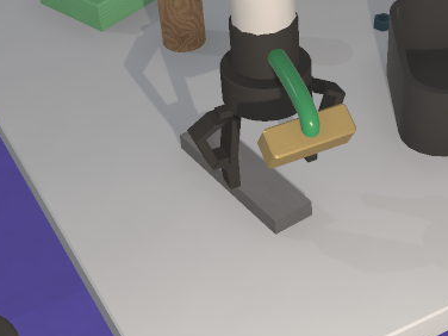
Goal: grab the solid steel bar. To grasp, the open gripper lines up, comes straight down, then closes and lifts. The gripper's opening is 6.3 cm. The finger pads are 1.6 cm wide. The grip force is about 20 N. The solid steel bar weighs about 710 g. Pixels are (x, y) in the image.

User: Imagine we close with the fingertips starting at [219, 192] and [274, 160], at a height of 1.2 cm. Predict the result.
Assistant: It's held firmly, and lifts cleanly.
